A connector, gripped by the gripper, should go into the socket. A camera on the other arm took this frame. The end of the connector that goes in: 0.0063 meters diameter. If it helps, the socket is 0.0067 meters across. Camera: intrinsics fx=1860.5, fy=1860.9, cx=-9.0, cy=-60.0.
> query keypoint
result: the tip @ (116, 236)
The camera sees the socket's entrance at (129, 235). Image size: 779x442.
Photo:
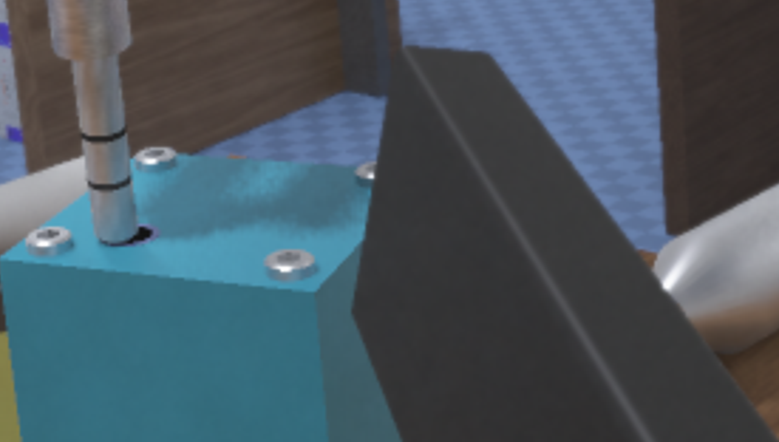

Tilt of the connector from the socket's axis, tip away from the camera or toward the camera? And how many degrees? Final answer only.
Away, 8 deg
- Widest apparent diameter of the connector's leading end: 31 px
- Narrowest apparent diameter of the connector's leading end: 15 px
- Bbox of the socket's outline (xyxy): [106, 226, 152, 243]
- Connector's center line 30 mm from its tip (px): (92, 44)
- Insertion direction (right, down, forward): [0.12, 0.97, 0.20]
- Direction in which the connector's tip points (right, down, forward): [0.14, 0.93, 0.33]
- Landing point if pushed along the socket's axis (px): (117, 239)
